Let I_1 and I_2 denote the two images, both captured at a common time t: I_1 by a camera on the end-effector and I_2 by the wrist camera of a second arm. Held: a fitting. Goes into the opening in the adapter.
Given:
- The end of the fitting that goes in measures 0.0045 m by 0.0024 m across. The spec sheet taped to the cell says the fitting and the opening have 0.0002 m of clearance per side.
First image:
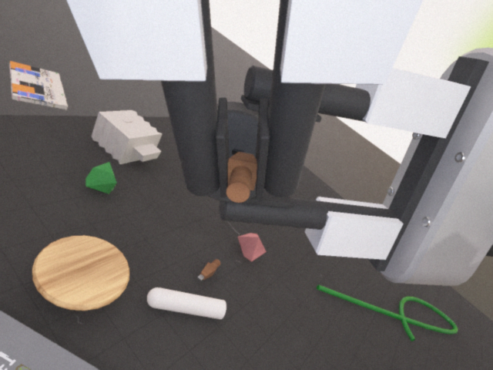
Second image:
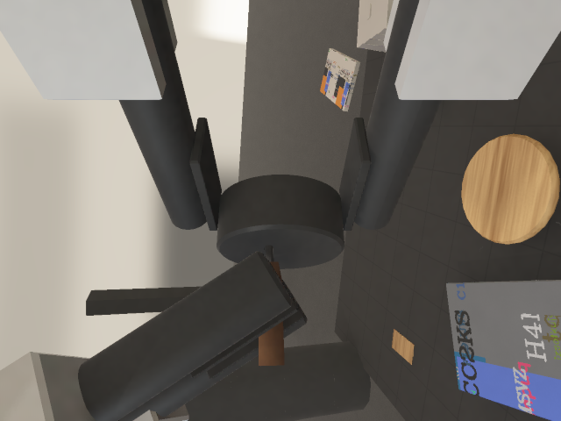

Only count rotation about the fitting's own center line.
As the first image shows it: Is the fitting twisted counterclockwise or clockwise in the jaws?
Clockwise
